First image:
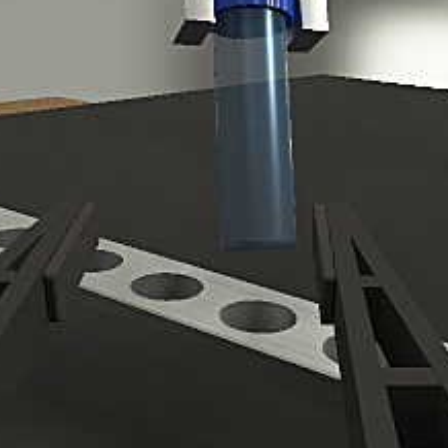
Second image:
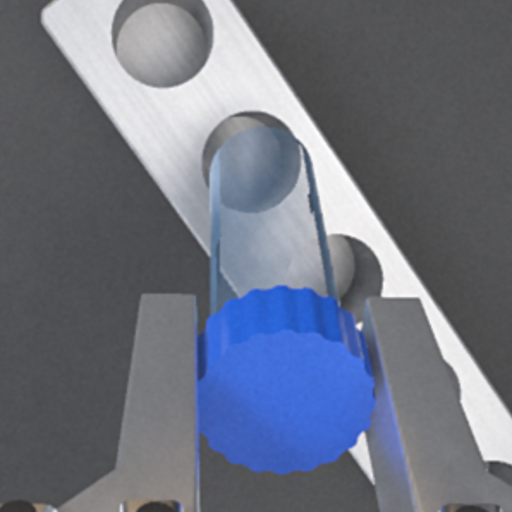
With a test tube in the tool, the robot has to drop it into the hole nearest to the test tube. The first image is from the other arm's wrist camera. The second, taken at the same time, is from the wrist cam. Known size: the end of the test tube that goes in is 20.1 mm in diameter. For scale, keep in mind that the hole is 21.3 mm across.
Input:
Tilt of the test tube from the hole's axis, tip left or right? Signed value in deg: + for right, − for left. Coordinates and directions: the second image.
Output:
2.6

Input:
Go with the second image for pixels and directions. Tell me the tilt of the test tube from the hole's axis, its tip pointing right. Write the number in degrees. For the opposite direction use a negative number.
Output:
2.6

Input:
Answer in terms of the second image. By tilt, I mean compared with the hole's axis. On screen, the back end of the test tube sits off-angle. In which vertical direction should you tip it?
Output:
Up

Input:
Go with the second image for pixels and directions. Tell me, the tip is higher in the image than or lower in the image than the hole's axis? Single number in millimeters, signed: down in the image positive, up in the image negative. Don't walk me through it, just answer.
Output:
2

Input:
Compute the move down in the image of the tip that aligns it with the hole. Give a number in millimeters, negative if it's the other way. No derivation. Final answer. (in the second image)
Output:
-2
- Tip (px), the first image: [259, 248]
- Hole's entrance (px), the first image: [258, 316]
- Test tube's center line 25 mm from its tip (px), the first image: [254, 155]
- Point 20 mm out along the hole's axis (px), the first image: [262, 245]
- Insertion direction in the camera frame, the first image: [-0.07, 0.96, 0.28]
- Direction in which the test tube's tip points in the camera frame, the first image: [0.05, 0.99, -0.13]
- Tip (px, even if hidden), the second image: [261, 173]
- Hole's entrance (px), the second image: [251, 162]
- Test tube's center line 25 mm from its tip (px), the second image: [267, 235]
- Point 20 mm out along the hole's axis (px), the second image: [261, 162]
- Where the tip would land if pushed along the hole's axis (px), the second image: [252, 172]
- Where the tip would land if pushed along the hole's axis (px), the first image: [254, 313]
